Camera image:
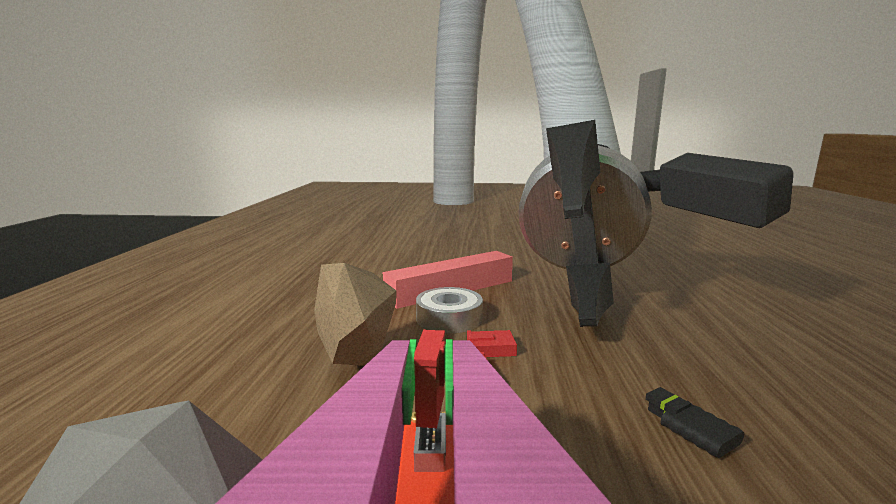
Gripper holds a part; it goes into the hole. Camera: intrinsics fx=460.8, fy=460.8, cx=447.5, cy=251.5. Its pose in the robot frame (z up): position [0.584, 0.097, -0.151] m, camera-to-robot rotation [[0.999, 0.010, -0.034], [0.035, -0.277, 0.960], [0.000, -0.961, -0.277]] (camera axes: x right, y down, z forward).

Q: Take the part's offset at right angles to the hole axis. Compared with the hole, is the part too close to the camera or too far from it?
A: Too close

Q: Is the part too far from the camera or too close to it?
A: Too close to the camera, by 2.5 mm.

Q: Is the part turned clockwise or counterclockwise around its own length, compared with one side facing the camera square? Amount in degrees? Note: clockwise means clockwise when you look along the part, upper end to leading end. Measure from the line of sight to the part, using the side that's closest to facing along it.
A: Clockwise, 9.8 deg

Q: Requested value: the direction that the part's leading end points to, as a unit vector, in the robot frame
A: [0.00, 0.02, -1.00]

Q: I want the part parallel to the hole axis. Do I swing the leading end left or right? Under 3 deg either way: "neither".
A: neither

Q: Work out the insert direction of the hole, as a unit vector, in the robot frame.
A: [0.00, 0.00, -1.00]

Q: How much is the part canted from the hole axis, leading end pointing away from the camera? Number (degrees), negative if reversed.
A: 1.2

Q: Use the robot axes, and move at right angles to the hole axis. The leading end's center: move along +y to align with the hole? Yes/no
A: Yes

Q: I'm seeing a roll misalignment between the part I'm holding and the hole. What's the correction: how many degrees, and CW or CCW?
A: 7.1° CCW

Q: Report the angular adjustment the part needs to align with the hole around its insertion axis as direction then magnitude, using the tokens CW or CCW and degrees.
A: CCW 7.1

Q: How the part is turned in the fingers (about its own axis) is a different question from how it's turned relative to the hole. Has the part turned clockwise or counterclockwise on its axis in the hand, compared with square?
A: Clockwise
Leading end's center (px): (430, 410)
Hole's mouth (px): (430, 431)
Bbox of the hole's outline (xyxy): [418, 415, 441, 450]
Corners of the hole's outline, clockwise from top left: (421, 415), (441, 415), (441, 450), (418, 450)
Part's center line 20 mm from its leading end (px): (429, 355)
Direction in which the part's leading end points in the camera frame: [0.01, 0.95, 0.30]
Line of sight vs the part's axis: 53.7 deg
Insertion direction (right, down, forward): [0.00, 0.96, 0.28]

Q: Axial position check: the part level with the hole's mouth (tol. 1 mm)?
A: No
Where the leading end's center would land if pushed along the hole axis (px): (431, 436)
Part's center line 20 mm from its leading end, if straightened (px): (430, 354)
